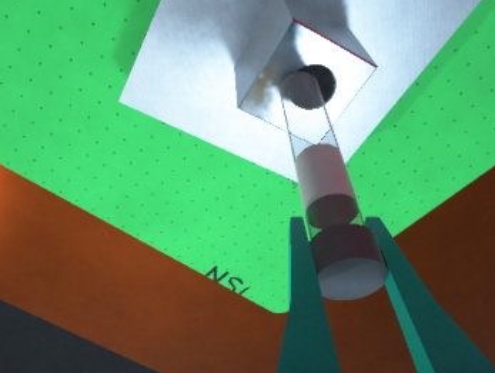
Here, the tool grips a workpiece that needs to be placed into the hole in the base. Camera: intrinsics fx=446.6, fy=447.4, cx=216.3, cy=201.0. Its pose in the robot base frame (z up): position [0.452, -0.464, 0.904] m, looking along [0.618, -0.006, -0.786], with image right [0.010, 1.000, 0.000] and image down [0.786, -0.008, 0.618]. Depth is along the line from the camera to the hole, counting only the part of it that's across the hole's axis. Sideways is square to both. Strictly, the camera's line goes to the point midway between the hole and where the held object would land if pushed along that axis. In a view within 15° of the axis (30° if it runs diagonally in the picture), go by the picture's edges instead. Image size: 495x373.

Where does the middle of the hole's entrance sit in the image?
(312, 87)
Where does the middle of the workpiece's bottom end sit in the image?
(298, 88)
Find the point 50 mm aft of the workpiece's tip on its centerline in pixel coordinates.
(318, 163)
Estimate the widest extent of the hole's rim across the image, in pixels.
48 px
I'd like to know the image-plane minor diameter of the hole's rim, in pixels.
41 px
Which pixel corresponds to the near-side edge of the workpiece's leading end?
(292, 74)
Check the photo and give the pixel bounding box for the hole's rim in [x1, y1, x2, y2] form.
[289, 65, 335, 108]
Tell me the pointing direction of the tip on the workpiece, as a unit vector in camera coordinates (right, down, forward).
[-0.02, -0.71, 0.71]
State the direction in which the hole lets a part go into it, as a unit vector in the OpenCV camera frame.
[0.00, -0.62, 0.79]
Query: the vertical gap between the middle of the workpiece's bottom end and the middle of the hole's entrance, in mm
1 mm
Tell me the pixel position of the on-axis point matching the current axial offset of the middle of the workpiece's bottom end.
(312, 88)
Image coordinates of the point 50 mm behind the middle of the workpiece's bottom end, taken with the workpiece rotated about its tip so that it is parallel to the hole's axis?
(319, 149)
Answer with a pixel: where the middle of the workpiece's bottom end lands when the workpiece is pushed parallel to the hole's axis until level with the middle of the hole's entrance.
(298, 87)
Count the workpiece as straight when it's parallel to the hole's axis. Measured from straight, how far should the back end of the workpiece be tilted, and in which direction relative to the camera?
7°, toward the camera
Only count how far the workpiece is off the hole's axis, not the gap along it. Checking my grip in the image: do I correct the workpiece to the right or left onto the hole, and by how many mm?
Right, 6 mm
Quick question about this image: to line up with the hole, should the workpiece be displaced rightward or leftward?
It should be displaced rightward.
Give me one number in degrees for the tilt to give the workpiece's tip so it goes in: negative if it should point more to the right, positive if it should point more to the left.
+2°
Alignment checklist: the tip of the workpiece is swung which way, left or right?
right
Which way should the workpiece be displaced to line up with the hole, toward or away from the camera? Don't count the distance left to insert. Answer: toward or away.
away
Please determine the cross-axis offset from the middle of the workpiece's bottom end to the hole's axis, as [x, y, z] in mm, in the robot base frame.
[0.2, 6.2, 0.0]
